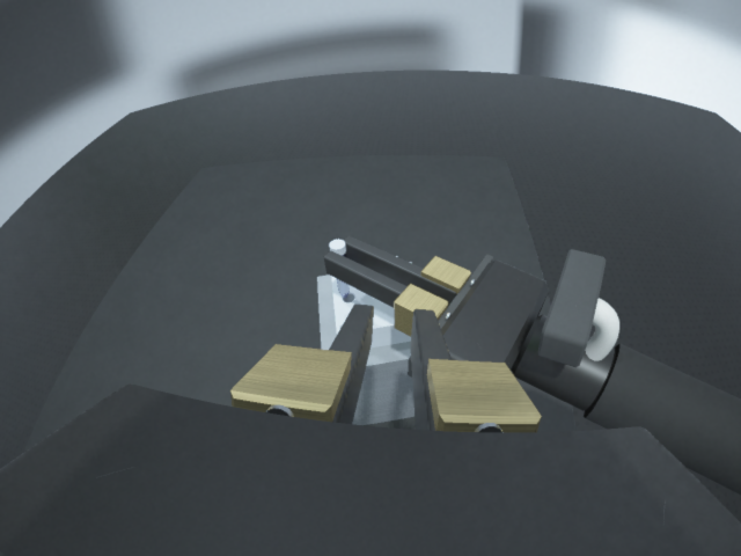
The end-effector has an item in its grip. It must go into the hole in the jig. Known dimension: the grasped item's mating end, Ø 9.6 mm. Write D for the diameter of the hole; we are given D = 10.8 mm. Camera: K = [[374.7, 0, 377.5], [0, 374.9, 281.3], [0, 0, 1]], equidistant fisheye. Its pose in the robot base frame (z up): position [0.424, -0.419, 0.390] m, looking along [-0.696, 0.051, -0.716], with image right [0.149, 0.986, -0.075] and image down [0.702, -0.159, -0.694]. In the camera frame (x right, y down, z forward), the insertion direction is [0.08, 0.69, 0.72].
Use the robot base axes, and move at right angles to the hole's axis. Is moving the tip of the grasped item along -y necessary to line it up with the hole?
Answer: No
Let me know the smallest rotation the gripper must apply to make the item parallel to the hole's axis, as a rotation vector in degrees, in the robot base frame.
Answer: [2, 0, 0]
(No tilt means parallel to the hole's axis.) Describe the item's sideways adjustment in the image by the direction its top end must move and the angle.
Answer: Left, 2°
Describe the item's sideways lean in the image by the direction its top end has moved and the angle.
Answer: Right, 2°
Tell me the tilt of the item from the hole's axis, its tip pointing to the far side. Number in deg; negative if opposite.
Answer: 0
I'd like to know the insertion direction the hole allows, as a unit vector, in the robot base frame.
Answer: [0.00, 0.00, -1.00]
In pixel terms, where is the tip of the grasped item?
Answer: [345, 297]
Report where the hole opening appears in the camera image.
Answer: [348, 297]
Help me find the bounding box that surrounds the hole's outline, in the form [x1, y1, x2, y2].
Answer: [342, 292, 354, 302]
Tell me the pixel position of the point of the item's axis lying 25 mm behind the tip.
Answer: [342, 276]
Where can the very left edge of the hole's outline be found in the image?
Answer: [342, 298]
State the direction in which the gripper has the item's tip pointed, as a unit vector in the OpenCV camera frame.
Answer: [0.04, 0.70, 0.71]
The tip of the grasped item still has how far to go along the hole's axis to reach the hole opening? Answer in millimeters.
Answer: 2 mm
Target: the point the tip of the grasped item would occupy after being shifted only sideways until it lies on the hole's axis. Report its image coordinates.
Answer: [348, 296]
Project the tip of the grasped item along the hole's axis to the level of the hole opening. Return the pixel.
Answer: [345, 298]
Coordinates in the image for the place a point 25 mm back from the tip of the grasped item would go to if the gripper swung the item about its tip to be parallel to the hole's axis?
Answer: [340, 276]
